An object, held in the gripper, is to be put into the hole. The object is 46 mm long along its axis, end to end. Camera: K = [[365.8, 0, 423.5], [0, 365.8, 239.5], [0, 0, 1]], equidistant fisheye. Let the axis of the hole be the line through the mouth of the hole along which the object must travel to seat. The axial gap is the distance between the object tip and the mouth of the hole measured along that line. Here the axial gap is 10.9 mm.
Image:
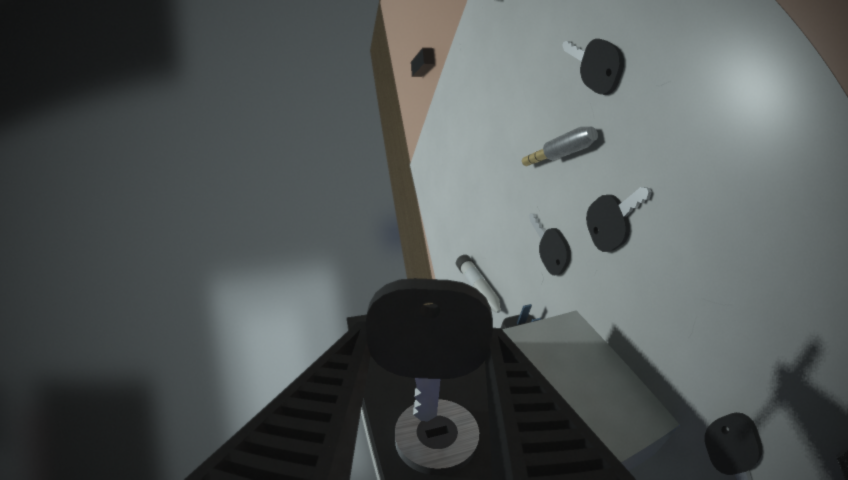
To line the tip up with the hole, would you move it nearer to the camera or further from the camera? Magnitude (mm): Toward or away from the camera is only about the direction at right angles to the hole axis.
2.2 mm further

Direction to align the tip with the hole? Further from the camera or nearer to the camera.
Further

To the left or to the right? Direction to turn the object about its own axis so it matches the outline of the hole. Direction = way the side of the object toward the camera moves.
Right

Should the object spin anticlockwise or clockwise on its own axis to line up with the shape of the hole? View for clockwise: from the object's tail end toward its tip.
Anticlockwise

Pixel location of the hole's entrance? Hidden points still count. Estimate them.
(437, 431)

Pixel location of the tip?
(424, 417)

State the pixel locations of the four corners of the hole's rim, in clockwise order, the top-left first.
(424, 430), (446, 425), (449, 432), (427, 438)

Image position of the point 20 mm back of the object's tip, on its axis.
(427, 372)

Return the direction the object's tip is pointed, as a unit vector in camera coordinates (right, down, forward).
[-0.03, 0.87, 0.48]

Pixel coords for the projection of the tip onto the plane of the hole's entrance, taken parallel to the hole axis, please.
(423, 436)
